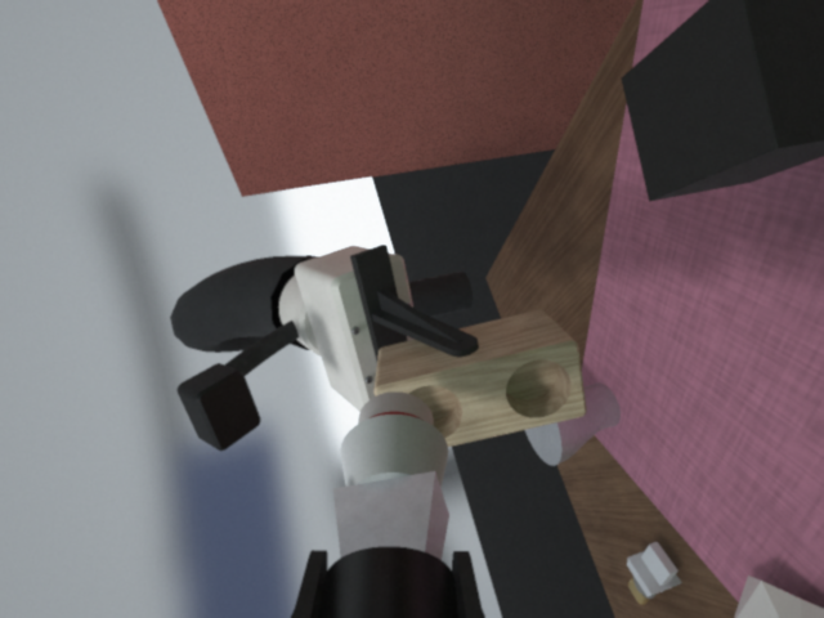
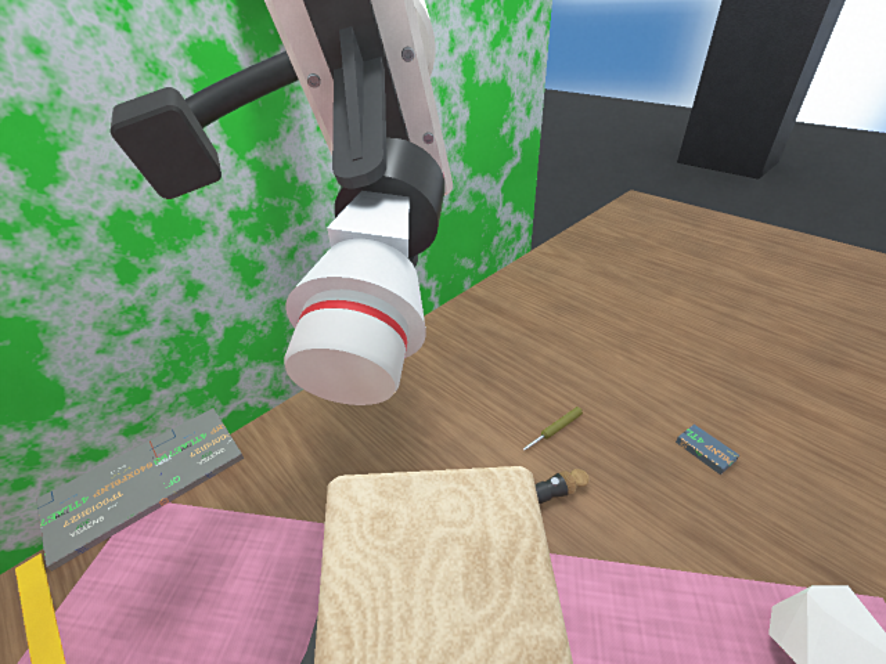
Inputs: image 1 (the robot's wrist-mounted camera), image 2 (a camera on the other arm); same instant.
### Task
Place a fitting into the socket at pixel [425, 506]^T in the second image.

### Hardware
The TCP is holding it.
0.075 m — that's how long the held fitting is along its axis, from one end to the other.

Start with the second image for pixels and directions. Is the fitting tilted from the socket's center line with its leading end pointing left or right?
left
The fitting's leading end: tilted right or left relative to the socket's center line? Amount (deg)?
left, 11 degrees
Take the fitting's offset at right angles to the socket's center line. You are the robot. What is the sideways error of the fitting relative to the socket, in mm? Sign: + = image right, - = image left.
-19 mm
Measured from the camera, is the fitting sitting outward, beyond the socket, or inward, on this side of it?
Inward
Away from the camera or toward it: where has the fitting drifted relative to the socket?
Toward it
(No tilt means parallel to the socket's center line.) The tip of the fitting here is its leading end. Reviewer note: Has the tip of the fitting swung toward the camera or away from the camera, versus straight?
The tip has swung 4° away from the camera.
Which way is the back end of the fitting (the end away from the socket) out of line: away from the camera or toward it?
Toward it
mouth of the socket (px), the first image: (430, 414)
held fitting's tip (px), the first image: (395, 418)
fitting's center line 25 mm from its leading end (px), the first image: (393, 476)
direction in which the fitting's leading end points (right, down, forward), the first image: [-0.01, -0.50, 0.86]
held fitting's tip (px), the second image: (340, 379)
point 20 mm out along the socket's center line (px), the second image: (420, 424)
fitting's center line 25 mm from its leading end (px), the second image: (364, 298)
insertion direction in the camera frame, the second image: [0.08, 0.78, -0.63]
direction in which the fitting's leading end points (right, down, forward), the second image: [-0.12, 0.80, -0.58]
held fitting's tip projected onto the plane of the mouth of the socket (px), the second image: (333, 494)
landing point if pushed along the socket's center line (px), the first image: (396, 383)
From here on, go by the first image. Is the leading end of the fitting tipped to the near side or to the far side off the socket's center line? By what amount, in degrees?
near side, 12 degrees
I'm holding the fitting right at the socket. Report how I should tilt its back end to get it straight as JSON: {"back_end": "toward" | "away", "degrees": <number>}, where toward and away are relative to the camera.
{"back_end": "toward", "degrees": 12}
